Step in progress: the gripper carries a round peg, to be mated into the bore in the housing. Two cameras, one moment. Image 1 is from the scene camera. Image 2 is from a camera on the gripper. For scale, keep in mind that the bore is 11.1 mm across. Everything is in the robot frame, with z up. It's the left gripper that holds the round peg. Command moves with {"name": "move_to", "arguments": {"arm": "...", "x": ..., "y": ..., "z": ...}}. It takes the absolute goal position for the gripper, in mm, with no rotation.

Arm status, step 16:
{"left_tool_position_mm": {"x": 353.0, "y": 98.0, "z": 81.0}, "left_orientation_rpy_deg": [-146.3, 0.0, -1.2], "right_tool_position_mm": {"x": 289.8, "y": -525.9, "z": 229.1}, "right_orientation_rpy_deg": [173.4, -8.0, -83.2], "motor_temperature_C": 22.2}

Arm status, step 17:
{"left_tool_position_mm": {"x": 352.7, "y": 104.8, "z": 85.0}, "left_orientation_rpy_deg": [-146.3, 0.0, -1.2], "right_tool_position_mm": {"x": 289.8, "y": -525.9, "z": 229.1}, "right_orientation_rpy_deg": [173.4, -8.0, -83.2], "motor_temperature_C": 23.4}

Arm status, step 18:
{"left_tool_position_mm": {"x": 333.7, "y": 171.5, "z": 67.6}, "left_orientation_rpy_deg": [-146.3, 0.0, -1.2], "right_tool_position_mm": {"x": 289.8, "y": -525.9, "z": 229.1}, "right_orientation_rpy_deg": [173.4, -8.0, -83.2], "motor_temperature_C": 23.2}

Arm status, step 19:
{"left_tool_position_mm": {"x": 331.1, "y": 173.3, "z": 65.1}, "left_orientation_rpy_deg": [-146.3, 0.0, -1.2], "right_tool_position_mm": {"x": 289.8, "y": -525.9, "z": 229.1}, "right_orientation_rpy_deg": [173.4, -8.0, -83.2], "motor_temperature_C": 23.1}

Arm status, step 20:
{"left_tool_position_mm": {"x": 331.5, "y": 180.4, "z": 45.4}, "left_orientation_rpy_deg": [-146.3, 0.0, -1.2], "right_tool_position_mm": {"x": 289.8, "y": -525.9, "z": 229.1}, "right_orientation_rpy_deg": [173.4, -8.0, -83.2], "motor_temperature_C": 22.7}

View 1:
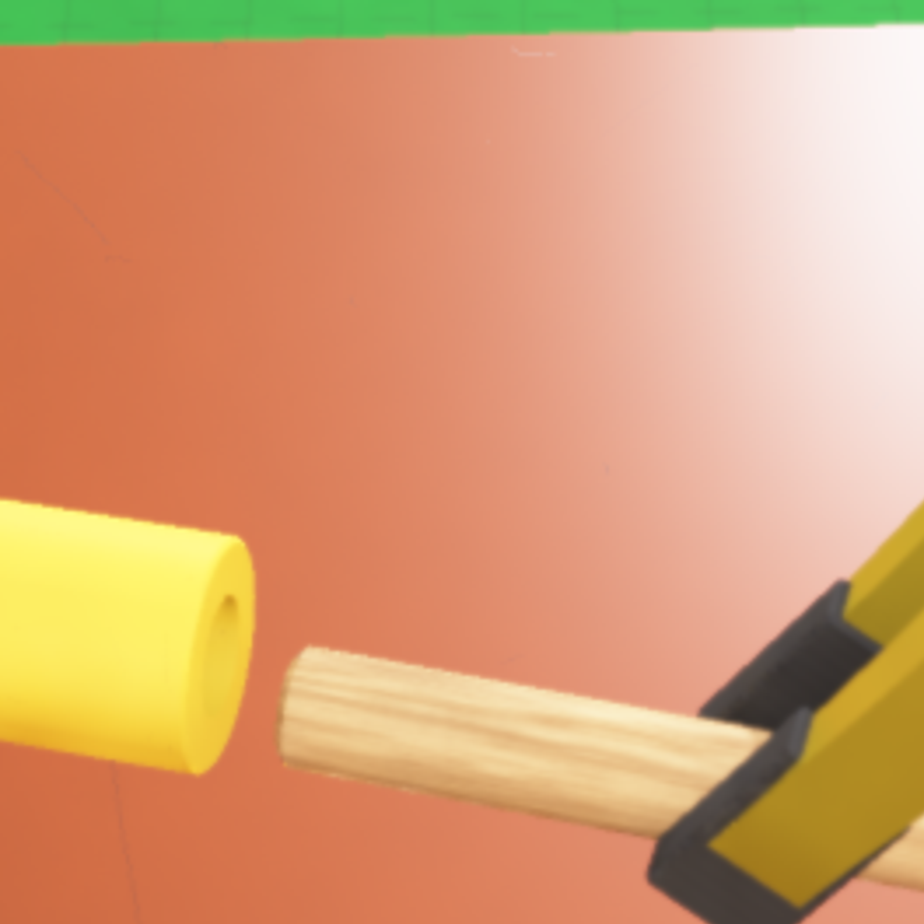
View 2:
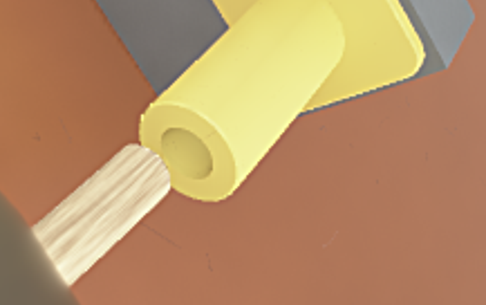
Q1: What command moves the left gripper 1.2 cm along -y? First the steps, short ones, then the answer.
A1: Now at {"x": 331.5, "y": 180.4, "z": 45.4}
Move by {"x": 0.0, "y": -12.0, "z": 0.0}
x: 331.5 + 0.0 = 331.5
y: 180.4 - 12.0 = 168.4
z: 45.4 + 0.0 = 45.4
Answer: {"name": "move_to", "arguments": {"arm": "left", "x": 331.5, "y": 168.4, "z": 45.4}}
